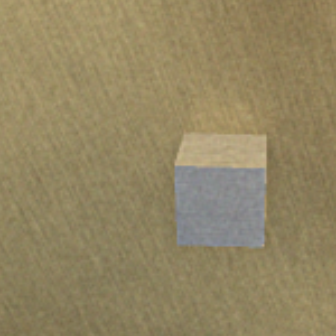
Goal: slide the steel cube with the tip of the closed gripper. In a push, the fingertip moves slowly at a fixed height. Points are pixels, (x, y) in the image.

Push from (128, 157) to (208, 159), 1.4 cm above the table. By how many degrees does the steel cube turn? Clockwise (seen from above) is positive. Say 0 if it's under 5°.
46
